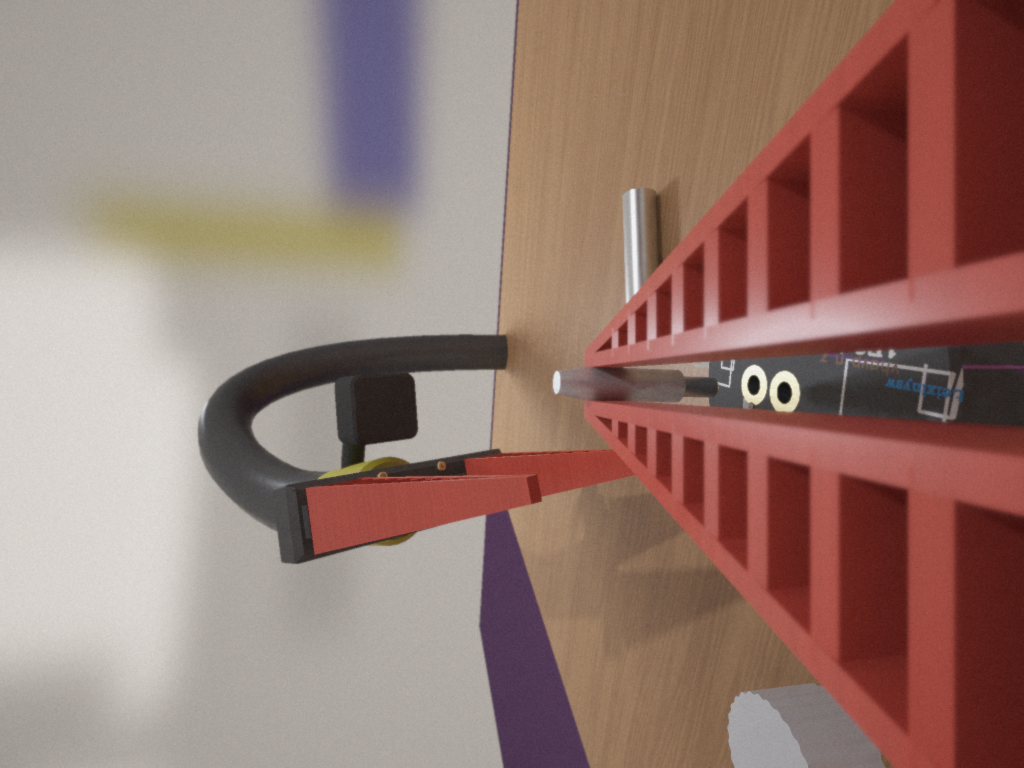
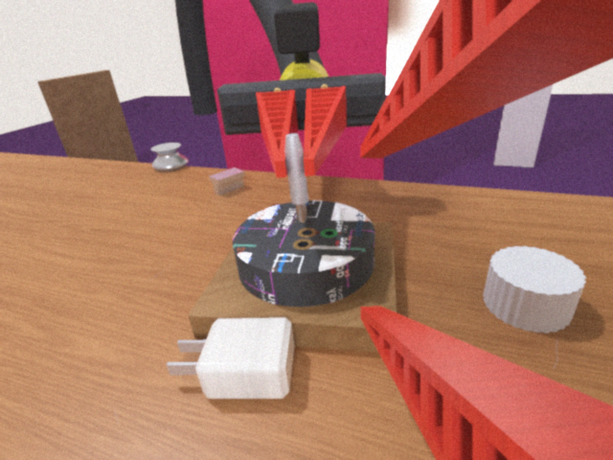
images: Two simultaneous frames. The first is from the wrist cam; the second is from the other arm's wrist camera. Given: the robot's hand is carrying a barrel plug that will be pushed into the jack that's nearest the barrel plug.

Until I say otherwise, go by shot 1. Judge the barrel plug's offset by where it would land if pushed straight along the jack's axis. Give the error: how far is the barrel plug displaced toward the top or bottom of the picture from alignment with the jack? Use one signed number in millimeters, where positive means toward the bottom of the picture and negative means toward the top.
+0.6 mm

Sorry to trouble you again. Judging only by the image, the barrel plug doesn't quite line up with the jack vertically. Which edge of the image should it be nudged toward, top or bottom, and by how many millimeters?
Top, 0.6 mm

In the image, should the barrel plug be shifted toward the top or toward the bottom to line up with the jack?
Toward the top

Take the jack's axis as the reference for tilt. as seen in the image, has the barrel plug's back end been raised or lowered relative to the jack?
it's been raised.

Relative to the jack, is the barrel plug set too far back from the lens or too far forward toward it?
Too far forward toward the lens, 1.6 mm.
